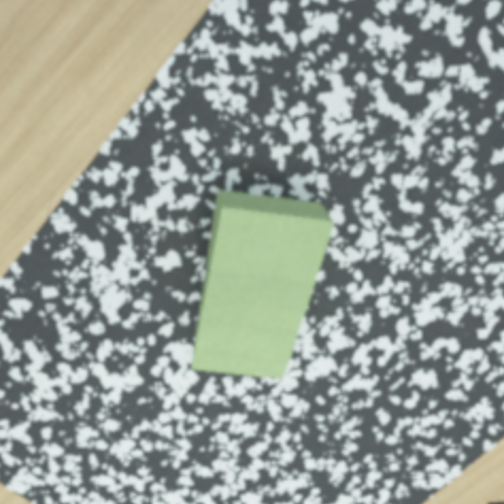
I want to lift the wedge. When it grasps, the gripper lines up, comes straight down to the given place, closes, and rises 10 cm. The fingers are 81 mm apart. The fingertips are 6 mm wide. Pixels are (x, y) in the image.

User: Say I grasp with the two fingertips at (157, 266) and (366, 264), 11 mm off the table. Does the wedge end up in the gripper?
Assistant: Yes.
